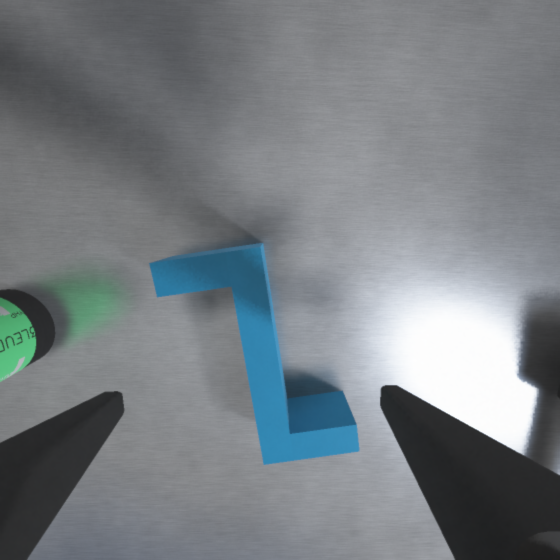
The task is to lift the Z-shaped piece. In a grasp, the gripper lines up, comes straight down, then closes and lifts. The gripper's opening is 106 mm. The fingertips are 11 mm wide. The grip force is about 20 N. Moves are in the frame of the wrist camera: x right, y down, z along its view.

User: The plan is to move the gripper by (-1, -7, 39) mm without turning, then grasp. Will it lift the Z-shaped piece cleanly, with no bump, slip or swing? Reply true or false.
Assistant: true
